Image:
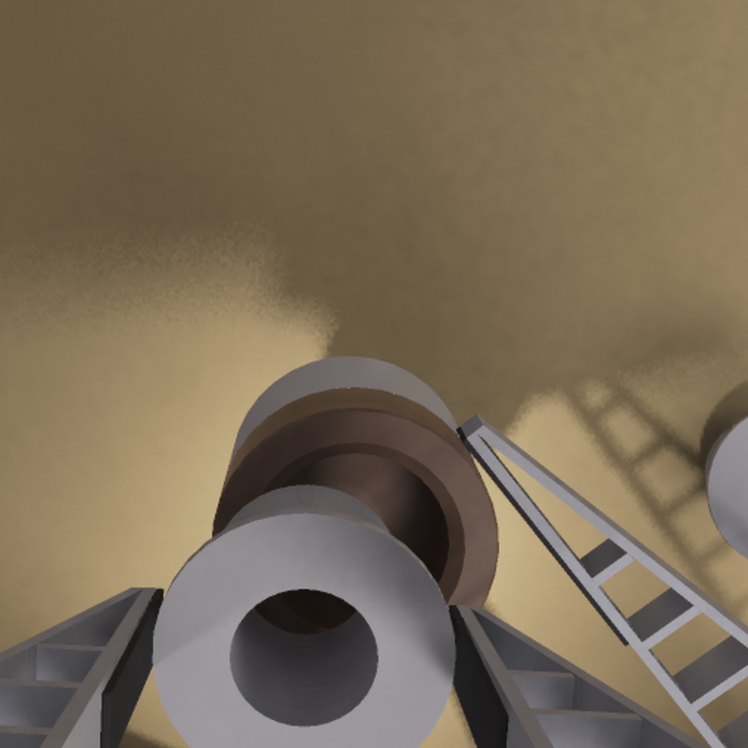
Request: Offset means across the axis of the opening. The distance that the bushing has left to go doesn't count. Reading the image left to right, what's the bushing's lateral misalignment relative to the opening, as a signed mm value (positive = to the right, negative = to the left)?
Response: -7 mm
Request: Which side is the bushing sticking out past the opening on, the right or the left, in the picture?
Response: left
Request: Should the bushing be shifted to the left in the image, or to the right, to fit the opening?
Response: It should be shifted to the right.
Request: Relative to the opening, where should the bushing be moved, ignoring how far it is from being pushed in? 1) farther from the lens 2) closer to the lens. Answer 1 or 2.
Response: 2
